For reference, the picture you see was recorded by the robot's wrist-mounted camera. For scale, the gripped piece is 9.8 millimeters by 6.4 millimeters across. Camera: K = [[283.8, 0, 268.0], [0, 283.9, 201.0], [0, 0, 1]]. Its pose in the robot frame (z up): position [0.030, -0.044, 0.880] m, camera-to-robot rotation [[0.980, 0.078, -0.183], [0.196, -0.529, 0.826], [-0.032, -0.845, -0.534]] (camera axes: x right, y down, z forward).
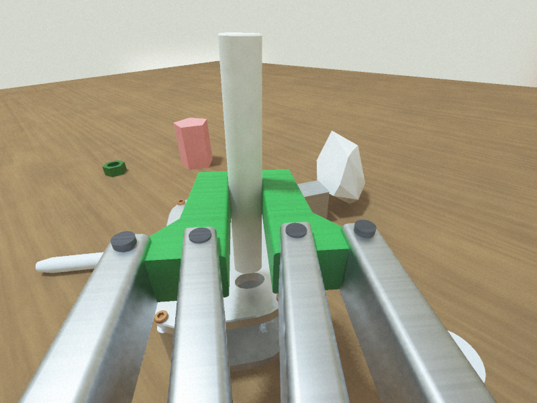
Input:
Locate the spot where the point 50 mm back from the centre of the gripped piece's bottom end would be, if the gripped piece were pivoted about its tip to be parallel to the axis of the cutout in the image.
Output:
[235, 132]
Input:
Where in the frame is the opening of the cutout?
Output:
[249, 280]
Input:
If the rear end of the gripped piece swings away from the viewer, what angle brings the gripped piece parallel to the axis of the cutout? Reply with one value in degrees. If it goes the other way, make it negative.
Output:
1
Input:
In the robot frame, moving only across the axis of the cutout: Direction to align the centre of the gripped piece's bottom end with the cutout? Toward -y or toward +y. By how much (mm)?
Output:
+y, 0.3 mm
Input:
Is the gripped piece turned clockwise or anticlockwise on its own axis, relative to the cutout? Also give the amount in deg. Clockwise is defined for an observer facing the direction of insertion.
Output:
Clockwise, 4 deg
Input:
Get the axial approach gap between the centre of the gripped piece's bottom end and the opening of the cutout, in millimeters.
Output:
6.9 mm
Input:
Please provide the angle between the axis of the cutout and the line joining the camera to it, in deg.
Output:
43 deg
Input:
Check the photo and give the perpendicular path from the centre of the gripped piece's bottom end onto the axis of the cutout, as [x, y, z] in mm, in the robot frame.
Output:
[0.0, 0.3, 0.0]
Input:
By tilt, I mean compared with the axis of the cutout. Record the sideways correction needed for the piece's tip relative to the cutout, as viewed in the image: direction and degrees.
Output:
Right, 3°
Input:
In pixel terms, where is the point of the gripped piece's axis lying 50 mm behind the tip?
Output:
[243, 133]
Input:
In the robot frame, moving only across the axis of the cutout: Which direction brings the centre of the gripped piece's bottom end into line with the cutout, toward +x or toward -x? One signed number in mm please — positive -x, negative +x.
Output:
0.0
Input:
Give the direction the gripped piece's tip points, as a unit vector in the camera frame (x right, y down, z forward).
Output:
[-0.01, 0.84, 0.54]
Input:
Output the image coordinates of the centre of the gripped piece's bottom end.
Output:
[248, 267]
